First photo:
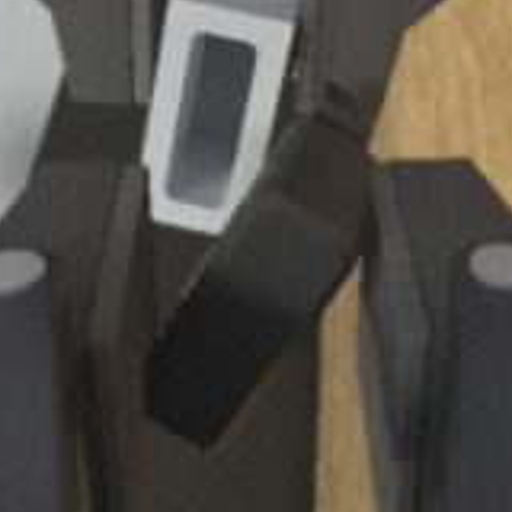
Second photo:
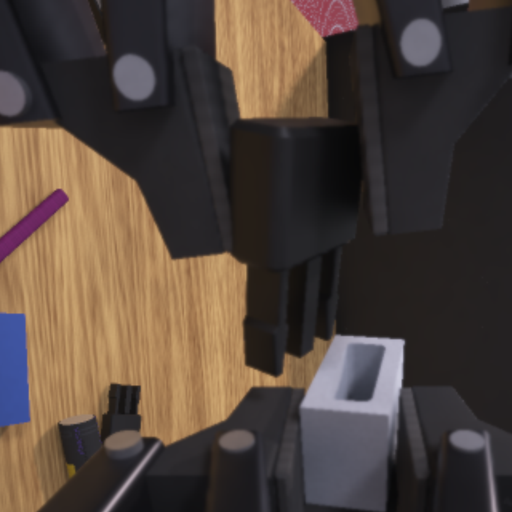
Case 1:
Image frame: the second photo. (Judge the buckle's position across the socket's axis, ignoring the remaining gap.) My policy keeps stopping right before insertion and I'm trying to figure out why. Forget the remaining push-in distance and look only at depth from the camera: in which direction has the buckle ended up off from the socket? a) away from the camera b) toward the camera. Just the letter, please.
a

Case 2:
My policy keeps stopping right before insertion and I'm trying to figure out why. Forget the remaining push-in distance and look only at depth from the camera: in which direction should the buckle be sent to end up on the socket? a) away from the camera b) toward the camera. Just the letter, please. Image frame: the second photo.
b

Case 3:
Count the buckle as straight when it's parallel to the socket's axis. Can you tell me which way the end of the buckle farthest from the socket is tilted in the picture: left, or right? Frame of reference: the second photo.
Right

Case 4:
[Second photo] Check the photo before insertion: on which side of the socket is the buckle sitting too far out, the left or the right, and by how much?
The left, 11.4 mm

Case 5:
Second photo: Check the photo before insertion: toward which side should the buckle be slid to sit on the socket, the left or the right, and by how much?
The right, 11.4 mm

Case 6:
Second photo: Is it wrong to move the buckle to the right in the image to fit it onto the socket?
No

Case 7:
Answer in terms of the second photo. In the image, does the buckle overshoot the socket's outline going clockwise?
Yes.

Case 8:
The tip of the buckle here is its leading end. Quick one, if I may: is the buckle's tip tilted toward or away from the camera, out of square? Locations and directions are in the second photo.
Away

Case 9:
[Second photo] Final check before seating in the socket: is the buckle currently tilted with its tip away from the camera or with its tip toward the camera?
It is tilted with its tip 3° away from the camera.

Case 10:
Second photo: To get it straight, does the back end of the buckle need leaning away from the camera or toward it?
Away from the camera

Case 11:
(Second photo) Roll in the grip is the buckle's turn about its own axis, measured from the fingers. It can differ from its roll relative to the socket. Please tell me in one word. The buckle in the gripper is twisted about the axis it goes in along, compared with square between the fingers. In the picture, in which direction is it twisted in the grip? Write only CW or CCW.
CW

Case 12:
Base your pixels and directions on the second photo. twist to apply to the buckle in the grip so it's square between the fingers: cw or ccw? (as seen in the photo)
ccw

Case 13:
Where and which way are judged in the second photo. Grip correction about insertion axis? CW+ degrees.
-30°
